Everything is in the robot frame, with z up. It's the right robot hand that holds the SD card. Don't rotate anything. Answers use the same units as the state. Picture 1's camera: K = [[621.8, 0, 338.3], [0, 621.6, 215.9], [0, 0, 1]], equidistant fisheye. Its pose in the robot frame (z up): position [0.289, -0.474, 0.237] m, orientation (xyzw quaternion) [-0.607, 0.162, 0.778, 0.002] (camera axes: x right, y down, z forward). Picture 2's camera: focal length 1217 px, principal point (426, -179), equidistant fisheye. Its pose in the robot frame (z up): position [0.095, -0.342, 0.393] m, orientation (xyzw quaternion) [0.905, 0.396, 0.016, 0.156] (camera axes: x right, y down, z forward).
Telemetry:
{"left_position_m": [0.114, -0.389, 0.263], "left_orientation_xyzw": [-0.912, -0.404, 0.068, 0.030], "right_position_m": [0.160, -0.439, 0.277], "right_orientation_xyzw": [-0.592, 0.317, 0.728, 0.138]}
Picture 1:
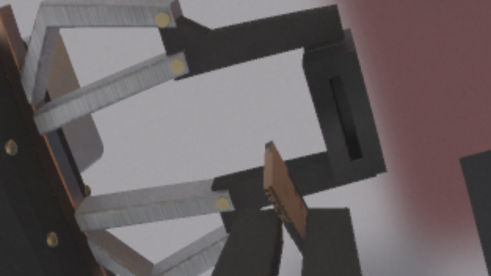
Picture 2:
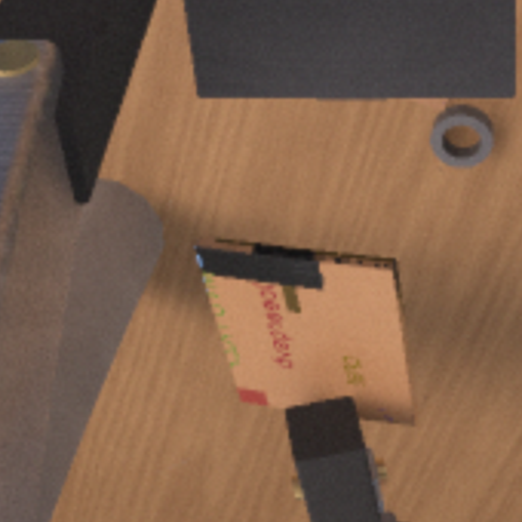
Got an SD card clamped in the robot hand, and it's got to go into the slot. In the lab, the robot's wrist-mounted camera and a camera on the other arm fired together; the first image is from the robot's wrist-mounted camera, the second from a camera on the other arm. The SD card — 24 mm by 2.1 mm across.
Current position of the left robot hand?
[0.114, -0.389, 0.263]
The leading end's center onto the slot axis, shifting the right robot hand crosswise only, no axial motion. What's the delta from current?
[0.003, 0.006, -0.018]
